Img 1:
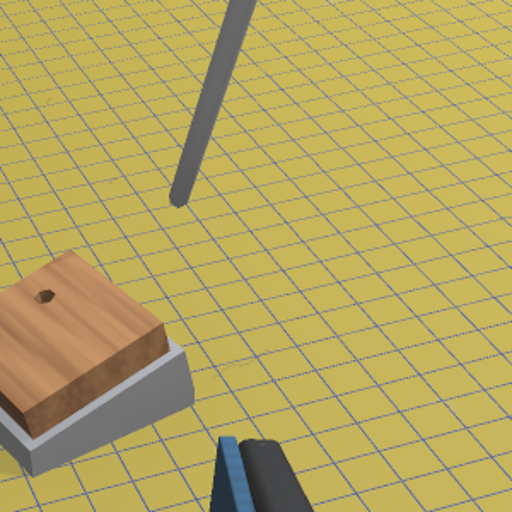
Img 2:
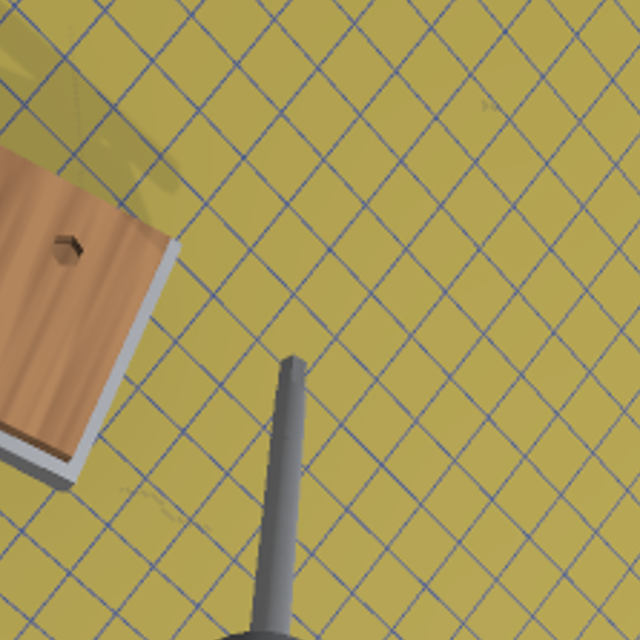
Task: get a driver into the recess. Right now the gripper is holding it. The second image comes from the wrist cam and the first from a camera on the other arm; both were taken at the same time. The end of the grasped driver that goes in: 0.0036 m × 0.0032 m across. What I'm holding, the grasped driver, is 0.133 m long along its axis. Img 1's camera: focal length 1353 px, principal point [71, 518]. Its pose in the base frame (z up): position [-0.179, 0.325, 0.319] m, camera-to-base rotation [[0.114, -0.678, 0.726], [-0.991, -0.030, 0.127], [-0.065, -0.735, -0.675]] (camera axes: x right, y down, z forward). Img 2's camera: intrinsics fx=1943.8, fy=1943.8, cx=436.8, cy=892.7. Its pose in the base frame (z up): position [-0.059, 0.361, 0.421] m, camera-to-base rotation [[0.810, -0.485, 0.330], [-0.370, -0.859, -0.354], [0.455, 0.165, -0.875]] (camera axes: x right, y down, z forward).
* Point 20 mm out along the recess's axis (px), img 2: [84, 207]
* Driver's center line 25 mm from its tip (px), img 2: [286, 443]
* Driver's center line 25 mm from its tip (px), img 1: [202, 123]
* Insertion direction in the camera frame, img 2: [-0.28, -0.08, 0.96]
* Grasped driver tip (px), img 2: [293, 368]
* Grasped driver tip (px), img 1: [178, 199]
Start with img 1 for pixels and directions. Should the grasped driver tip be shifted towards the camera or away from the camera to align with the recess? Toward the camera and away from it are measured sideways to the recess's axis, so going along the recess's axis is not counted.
Towards
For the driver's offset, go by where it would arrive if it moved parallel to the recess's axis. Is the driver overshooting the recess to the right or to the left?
right
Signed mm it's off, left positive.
-27.1 mm
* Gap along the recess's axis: 3.1 mm
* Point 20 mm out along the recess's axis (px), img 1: [13, 204]
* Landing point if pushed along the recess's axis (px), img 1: [181, 213]
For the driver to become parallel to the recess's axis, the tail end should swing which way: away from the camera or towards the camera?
Away
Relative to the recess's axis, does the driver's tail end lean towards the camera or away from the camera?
Towards
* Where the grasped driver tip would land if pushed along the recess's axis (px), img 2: [288, 372]
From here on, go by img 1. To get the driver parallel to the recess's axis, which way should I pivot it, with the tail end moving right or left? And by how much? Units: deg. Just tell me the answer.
13° left
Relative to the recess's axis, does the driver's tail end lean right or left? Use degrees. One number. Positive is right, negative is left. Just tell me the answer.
13
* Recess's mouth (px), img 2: [66, 250]
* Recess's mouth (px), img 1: [44, 296]
